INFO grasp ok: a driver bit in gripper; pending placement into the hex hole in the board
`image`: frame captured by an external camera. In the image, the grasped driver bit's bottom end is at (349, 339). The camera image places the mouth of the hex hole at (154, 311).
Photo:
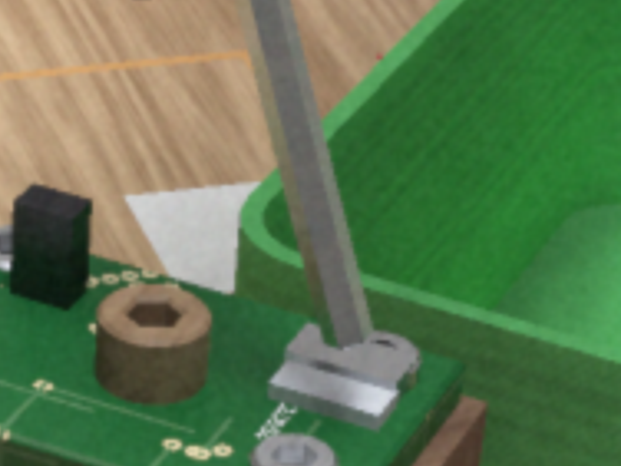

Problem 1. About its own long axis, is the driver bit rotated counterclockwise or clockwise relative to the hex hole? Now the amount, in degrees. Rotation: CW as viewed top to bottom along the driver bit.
Unclear from this view: probably between 13° clockwise and 17° counterclockwise. I'd look again from closer, or from another side.
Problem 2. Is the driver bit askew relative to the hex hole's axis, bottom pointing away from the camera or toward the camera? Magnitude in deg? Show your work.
If it were straight, the driver bit would be seen about 58° from end-on
It's seen about 66° from end-on
Its top leans 66 - 58 = 8° away from the camera, so its bottom points toward the camera
Answer: Toward, 8°
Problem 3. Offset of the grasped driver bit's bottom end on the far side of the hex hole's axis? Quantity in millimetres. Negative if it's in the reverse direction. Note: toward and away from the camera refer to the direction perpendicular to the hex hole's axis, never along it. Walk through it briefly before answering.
Bottom at (349, 339), hex hole at (154, 311)
Gap along the axis ≈ 1.7 mm
Pushed straight in, it lands at (347, 359)
Its miss has a component of 31.6 px toward the camera
Scale that way ≈ 6.87 px/mm
Offset = 31.6 / 6.87 = 4.6 mm
Answer: -4.6
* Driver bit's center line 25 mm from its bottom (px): (271, 34)
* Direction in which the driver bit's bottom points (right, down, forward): [0.25, 0.84, 0.48]
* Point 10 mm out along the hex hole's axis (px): (161, 199)
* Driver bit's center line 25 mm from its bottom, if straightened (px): (379, 44)
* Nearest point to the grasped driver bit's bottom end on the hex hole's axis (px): (155, 292)
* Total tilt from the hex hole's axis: 20°
